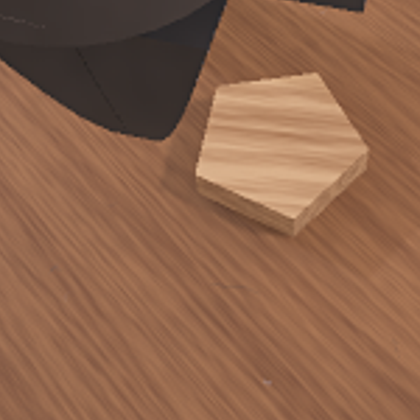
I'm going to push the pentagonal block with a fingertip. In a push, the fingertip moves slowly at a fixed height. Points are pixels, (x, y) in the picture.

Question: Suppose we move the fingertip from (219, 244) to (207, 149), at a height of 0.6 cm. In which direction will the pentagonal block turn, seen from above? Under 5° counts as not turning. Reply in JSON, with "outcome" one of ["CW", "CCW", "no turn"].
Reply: {"outcome": "CW"}
